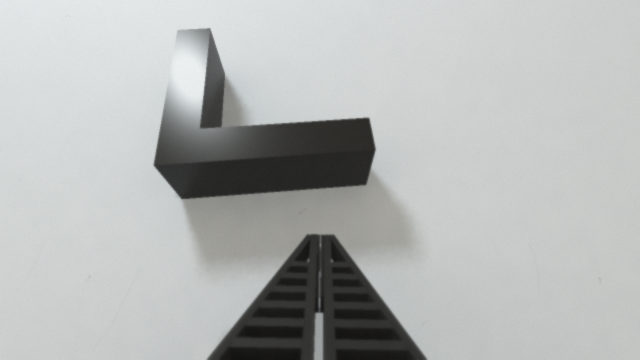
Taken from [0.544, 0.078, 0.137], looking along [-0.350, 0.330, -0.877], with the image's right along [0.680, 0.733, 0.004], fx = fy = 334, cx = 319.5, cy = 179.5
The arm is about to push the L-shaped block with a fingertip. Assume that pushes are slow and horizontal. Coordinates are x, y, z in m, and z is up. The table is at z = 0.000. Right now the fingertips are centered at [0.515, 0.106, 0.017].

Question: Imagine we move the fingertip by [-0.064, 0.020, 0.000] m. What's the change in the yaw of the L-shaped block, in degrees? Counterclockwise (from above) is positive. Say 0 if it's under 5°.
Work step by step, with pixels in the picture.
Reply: The push goes from [320, 241] to [258, 114].
In the picture, it goes mostly up.
The center of mass is at [238, 132].
The push's line passes right of the center of mass.
Pushing up, right of the center of mass, turns it counterclockwise.
Answer: 14
